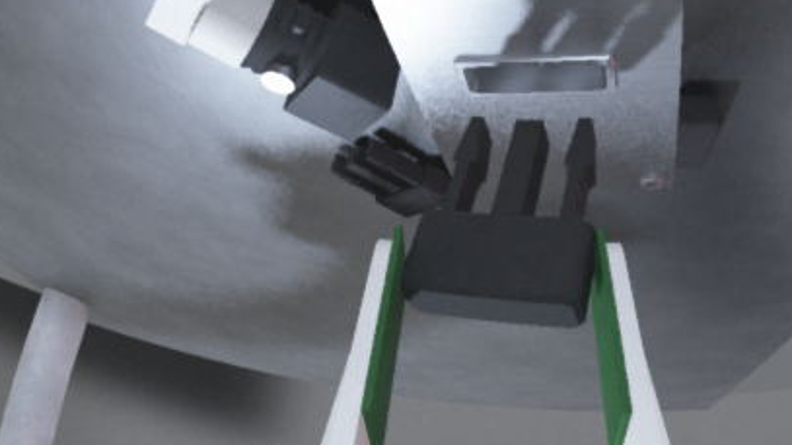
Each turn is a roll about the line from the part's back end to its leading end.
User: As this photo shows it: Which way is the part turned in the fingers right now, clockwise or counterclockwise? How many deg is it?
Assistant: Counterclockwise, 13 deg

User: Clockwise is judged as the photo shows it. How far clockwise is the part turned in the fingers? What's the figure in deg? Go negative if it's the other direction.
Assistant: -13

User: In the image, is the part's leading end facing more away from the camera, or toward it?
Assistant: Away

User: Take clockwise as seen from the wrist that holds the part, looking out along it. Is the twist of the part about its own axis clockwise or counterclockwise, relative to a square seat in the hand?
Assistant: Counterclockwise

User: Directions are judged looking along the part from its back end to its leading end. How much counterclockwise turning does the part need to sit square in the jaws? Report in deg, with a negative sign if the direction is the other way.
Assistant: -13
